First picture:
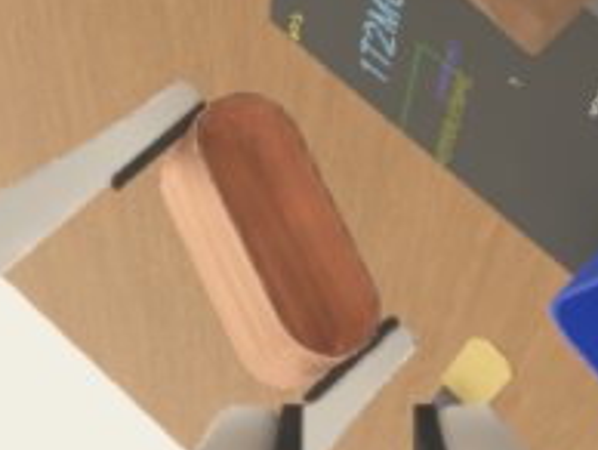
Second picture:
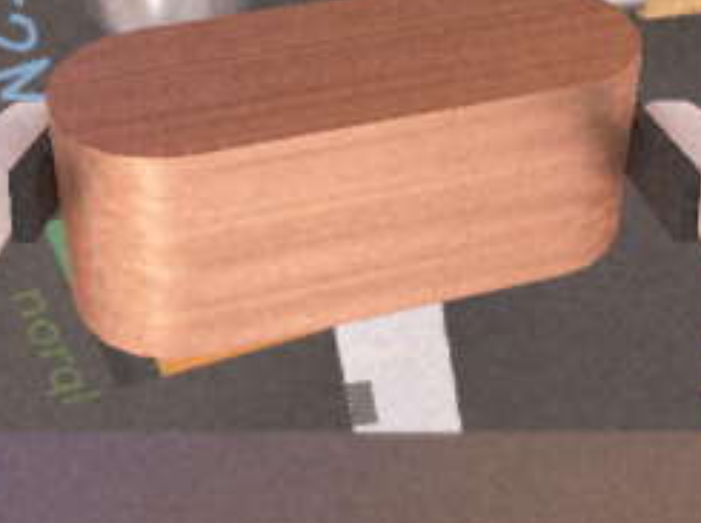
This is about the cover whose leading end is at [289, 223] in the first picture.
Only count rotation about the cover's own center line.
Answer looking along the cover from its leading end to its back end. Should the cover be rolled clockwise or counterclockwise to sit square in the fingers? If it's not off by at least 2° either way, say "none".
counterclockwise

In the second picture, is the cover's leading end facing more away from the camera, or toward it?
away

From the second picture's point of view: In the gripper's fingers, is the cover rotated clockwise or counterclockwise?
counterclockwise

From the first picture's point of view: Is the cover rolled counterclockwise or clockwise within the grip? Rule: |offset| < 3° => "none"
clockwise
